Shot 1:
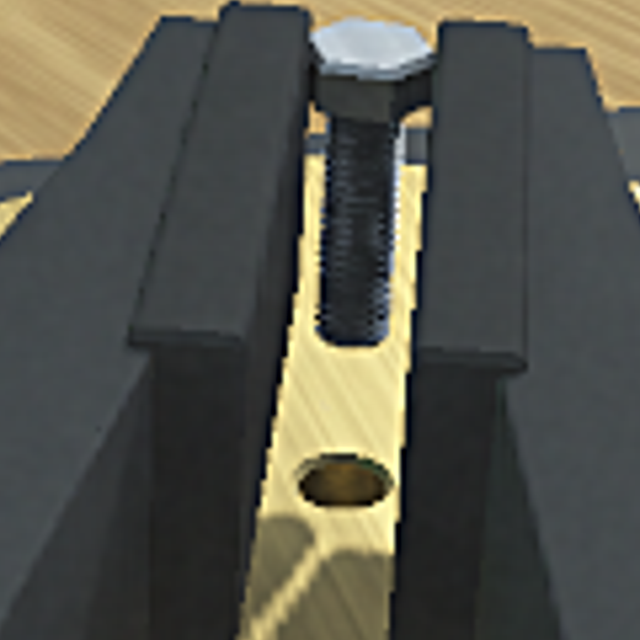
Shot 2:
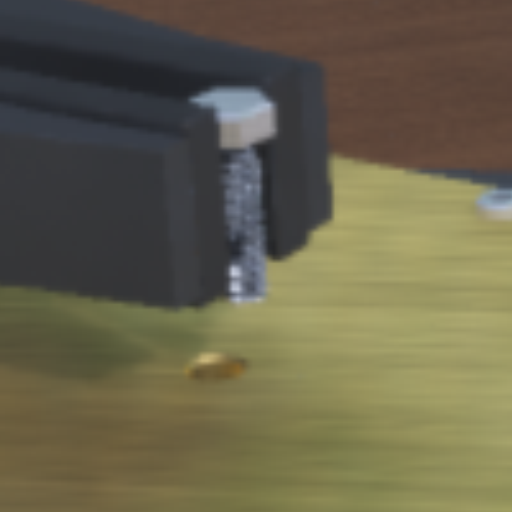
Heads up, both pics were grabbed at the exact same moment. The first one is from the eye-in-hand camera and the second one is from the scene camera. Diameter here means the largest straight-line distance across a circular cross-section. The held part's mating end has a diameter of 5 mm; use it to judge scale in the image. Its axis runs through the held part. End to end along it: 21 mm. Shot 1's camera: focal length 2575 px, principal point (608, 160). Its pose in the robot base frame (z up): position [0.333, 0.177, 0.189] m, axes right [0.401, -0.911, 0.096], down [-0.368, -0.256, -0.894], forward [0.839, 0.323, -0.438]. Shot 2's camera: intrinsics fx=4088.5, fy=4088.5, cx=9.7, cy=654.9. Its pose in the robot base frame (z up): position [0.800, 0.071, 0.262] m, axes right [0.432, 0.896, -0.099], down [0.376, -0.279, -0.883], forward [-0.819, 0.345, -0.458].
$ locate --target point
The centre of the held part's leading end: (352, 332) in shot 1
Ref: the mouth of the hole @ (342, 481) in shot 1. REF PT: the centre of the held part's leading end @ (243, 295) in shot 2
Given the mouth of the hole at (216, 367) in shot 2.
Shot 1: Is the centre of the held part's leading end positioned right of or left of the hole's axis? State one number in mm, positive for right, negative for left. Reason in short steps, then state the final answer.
Tip at (352, 332), hole at (342, 481)
Gap along the axis ≈ 8.7 mm
Pushed straight in, it lands at (345, 445)
Its miss has a component of 1.1 px right
Scale that way ≈ 15.34 px/mm
Offset = 1.1 / 15.34 = 0.1 mm
So: +0.1
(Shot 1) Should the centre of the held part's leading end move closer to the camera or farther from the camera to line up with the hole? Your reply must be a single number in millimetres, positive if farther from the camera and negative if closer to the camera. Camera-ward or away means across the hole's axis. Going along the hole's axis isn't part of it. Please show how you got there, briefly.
Shot 1: tip at (352, 332), hole at (342, 481)
Shot 2: tip at (243, 295), hole at (216, 367)
Let g be the gap along the axis, d the offset away from shot 1's camera, and s the offset to the right in shot 1
s ≈ 0.1 mm
In shot 1 it looks 9.5 mm out along the axis: 0.83 g + 0.55 d = 9.5
In shot 2 it looks 6.9 mm out along the axis: 0.92 g - 0.24 d - 0.32 s = 6.9
Solving: g = 8.6 mm, d = 4.2 mm
So: -4.2
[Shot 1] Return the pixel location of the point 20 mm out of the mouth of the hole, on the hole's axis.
(358, 207)
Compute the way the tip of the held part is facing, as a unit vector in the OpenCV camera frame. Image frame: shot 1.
[-0.10, 0.89, 0.44]
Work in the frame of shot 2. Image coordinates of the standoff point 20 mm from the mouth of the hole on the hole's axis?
(201, 182)
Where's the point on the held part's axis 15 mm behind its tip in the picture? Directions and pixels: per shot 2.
(232, 154)
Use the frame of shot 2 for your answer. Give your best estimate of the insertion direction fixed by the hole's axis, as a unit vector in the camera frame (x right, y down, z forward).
[0.10, 0.88, 0.46]
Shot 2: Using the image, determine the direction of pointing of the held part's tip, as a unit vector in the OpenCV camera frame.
[0.10, 0.88, 0.46]
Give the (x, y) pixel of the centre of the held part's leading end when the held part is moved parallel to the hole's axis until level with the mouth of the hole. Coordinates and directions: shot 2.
(250, 374)
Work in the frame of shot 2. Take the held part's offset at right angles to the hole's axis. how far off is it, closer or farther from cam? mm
closer, 2.5 mm
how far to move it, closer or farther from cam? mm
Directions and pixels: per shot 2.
farther, 2.5 mm
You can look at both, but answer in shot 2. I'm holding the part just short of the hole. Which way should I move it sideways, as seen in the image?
Left.
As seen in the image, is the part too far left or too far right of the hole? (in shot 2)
Too far right
